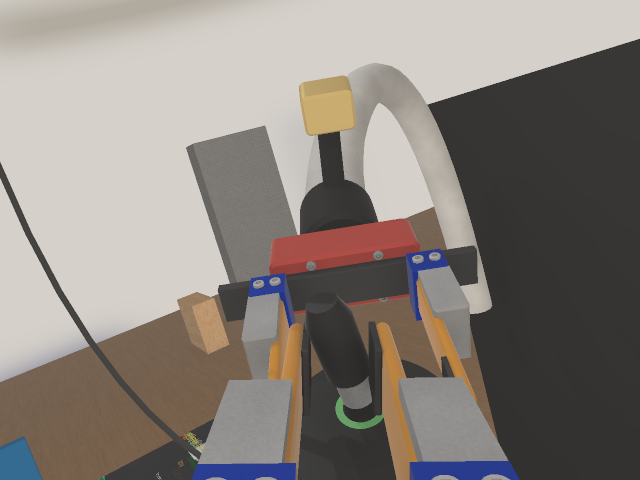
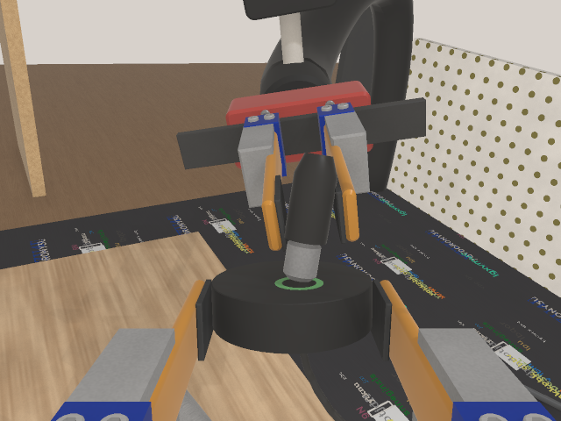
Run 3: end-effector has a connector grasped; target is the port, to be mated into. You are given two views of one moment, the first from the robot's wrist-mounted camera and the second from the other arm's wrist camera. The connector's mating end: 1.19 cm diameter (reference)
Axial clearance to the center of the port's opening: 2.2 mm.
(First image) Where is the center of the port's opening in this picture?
[361, 407]
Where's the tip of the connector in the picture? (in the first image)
[360, 397]
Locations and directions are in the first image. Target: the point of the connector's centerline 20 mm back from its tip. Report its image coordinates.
[343, 357]
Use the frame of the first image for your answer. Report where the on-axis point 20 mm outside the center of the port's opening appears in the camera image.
[355, 365]
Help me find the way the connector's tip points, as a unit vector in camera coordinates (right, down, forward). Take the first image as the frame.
[0.30, 0.80, 0.52]
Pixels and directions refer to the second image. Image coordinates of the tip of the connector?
[298, 278]
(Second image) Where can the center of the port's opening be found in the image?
[299, 282]
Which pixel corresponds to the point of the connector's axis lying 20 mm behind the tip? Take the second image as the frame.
[308, 222]
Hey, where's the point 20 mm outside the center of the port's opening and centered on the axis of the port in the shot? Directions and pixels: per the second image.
[298, 227]
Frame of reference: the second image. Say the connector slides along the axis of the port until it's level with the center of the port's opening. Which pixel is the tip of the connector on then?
[299, 284]
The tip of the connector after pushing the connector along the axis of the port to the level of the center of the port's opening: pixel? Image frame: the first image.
[360, 402]
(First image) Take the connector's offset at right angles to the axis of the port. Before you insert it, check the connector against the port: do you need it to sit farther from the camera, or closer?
Closer
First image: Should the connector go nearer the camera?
Yes
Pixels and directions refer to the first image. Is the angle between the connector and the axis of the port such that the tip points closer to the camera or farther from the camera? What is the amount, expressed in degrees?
0°
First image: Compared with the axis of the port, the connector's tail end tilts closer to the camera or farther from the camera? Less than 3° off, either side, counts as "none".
none
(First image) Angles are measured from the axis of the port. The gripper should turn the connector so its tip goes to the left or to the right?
So the tip goes to the left.
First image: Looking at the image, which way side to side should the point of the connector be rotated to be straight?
Left
